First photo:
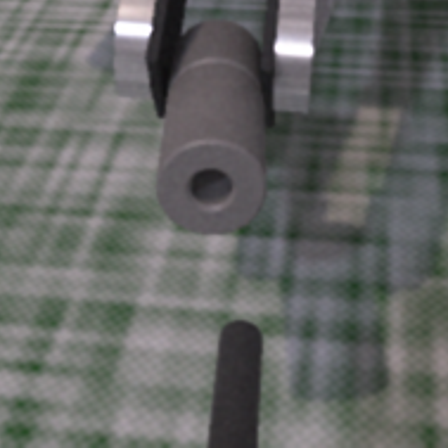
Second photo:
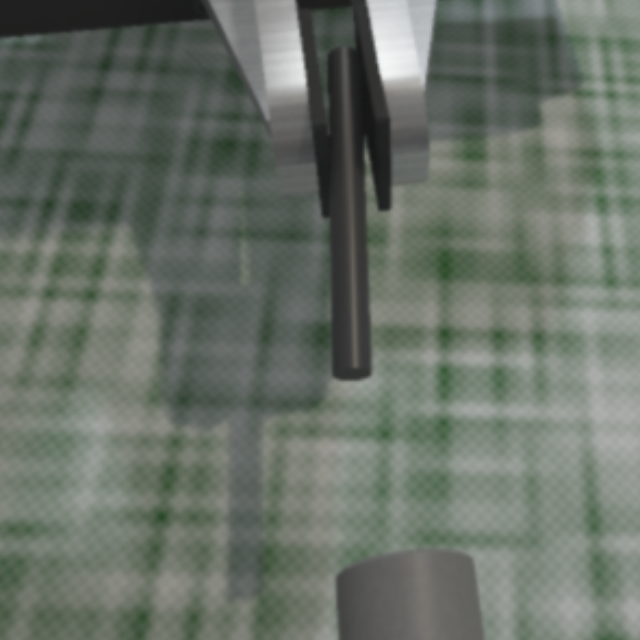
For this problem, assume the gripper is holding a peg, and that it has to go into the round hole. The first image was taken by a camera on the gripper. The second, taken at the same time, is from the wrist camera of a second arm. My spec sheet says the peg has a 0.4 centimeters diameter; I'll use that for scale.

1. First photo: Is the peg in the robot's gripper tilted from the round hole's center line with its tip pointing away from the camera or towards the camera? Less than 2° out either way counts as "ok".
away
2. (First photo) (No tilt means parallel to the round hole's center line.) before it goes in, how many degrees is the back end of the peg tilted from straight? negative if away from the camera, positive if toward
+4°
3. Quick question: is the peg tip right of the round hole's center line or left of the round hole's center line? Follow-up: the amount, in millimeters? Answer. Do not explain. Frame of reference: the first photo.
right, 3.3 mm
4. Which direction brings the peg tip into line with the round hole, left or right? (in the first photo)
left
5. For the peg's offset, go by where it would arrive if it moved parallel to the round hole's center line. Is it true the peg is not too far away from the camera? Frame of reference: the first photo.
No
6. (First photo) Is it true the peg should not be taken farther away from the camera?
Yes
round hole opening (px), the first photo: x=211, y=189
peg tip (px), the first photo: x=241, y=339
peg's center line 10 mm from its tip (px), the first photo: x=234, y=420
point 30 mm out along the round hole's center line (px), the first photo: x=200, y=410
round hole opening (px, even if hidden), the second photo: x=404, y=566
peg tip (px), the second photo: x=352, y=374
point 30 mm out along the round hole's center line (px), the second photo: x=375, y=265
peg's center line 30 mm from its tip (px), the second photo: x=346, y=123
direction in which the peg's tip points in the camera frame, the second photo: [0.08, 0.87, -0.48]
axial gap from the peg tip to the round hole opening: 19.3 mm
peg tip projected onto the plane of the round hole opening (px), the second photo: x=368, y=577
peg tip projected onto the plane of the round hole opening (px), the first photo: x=241, y=210
